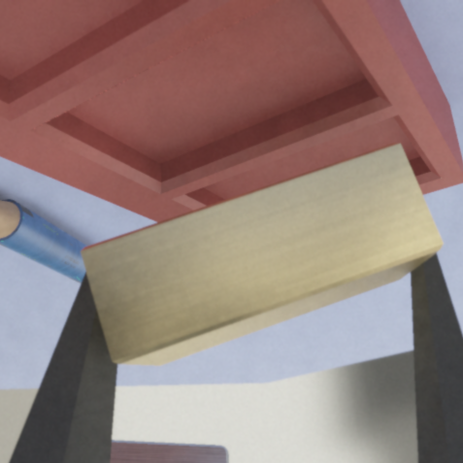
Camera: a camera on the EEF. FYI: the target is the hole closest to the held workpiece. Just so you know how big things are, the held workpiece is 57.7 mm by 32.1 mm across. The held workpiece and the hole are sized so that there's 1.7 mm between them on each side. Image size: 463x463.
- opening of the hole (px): [215, 117]
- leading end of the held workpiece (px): [248, 218]
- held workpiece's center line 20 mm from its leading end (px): [281, 312]
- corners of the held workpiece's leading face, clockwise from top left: [84, 246], [394, 142], [366, 197], [133, 277]
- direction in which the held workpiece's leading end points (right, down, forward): [-0.34, -0.92, 0.19]
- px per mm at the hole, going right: 4.8
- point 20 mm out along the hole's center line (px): [221, 204]
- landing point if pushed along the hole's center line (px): [239, 120]
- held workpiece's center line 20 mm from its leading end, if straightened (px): [256, 315]
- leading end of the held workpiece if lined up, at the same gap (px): [222, 217]
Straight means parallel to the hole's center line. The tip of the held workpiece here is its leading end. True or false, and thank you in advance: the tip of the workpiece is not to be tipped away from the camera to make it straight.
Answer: False
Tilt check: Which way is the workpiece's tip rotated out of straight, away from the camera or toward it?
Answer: The tip is rotated 5.9° toward the camera.
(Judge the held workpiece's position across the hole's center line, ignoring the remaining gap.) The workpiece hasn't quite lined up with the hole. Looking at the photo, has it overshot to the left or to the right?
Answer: It has overshot to the right.
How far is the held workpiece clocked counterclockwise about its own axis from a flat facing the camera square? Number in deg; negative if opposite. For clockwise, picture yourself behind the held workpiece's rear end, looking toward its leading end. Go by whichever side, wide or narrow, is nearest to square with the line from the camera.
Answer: -2.4
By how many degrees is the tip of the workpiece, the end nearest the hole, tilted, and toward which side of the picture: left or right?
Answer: 14.3° to the left
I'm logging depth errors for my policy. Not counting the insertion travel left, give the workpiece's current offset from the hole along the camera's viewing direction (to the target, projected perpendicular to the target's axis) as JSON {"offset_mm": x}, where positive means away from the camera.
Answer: {"offset_mm": 1.3}
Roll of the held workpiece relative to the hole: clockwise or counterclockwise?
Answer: clockwise
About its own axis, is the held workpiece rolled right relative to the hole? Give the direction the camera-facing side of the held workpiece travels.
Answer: yes
